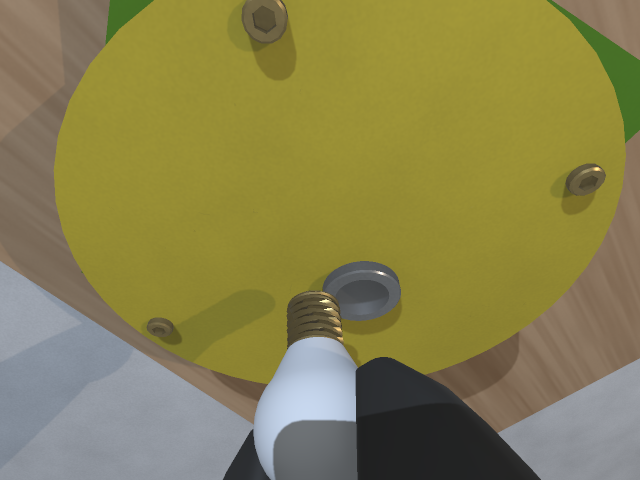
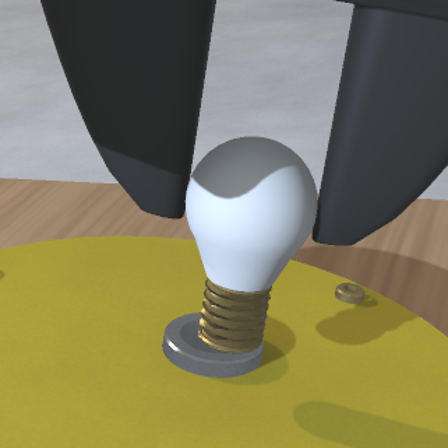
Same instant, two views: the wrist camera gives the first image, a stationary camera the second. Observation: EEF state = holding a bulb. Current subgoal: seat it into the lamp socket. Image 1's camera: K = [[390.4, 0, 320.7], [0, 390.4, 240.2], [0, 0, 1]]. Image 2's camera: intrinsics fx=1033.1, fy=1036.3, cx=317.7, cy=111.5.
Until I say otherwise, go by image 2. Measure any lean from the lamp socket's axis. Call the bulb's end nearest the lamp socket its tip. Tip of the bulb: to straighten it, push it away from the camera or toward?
Away
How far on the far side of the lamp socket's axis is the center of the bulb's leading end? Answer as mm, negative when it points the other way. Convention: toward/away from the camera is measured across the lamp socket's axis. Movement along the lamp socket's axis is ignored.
-13
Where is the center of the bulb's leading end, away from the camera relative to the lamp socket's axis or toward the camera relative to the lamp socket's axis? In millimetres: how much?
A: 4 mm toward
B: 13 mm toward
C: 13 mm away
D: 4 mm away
B
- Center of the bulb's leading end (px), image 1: [313, 305]
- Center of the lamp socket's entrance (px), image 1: [362, 298]
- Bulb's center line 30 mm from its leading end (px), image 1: [321, 449]
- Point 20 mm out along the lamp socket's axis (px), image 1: [372, 371]
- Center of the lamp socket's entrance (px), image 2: [214, 335]
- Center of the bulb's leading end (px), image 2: [230, 338]
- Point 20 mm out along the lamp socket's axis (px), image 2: [229, 241]
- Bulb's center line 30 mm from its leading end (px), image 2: [255, 180]
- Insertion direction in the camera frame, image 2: [-0.17, 0.95, 0.27]
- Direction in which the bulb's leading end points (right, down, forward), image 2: [-0.16, 0.96, 0.23]
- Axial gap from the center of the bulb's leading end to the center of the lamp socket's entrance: 7 mm
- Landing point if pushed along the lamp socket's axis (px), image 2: [224, 373]
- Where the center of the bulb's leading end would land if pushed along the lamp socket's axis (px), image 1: [313, 282]
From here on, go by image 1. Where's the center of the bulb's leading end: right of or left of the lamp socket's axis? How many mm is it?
Left, 12 mm
